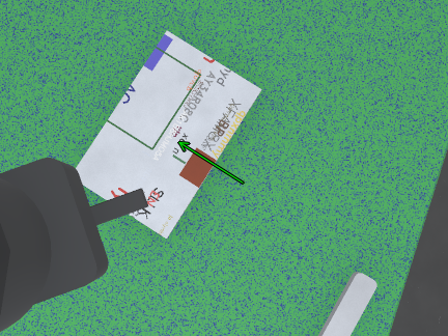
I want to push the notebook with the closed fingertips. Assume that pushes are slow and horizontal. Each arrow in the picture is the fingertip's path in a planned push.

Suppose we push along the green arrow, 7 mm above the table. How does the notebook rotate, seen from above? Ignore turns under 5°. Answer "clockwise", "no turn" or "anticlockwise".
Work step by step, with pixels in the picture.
The push goes from [242, 182] to [179, 142].
In the picture, it goes mostly left.
The center of mass is at [167, 133].
The push's line passes through the center of mass.
Pushing left, through the center of mass, slides it with almost no turn.
Answer: no turn
